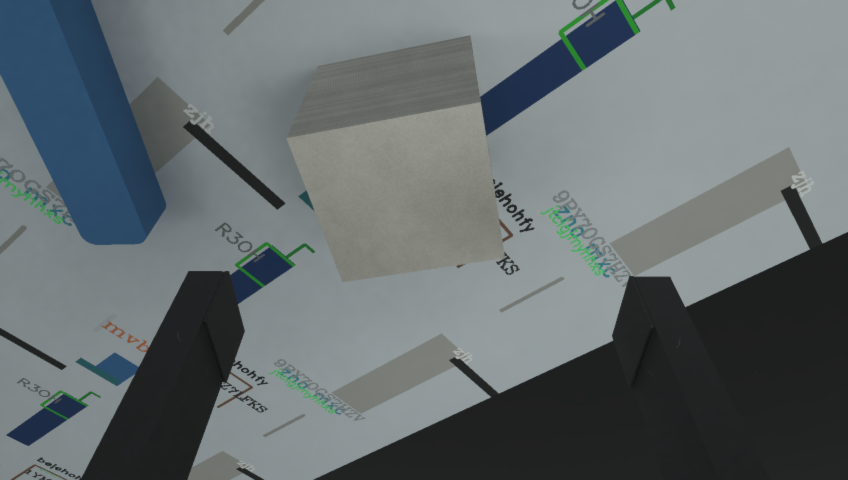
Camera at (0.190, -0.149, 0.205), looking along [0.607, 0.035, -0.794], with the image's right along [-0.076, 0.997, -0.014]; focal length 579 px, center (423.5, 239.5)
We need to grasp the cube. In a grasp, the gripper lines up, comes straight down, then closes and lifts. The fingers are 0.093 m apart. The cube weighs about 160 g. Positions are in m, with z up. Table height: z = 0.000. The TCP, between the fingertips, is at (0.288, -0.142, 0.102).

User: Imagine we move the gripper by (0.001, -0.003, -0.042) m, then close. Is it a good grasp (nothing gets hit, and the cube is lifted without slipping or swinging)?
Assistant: No.

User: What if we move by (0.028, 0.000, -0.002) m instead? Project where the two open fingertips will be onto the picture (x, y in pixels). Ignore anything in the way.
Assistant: (251, 371) and (589, 376)

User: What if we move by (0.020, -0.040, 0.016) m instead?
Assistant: (61, 398) and (449, 403)
